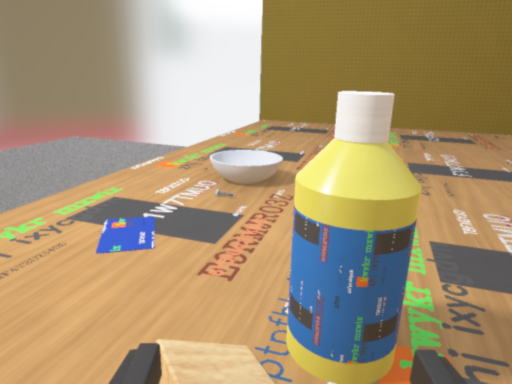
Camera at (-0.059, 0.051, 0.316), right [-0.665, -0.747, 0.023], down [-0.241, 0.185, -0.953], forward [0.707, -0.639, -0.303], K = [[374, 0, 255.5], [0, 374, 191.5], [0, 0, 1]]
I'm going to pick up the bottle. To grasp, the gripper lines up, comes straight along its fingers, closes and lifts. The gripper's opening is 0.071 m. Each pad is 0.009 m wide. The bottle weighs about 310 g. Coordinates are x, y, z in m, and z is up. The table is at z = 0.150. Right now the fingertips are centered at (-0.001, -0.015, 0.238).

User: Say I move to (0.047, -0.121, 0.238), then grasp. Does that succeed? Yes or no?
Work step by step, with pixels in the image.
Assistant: Open fingertips: (293, 220) and (421, 223)
Their height above the table: 0.088 m
Way in: clear.
The fingers overlap it by 0.026 m from their tips.
Width at the pads: 0.064 m
Once gripped, the pads press on it about 15° from head-on.
Weight: about 310 g
Center of mass: (348, 254)
The pads can hold that.
Answer: Yes

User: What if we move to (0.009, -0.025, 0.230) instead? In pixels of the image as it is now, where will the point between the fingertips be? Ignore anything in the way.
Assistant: (285, 347)

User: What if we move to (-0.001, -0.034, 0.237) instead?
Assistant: (328, 334)

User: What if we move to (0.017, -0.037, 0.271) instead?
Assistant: (297, 216)

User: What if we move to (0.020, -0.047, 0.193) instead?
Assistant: (299, 383)

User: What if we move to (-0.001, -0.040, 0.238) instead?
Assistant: (339, 325)

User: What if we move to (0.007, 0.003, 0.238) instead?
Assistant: (220, 376)

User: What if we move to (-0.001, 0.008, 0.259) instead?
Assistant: (221, 333)
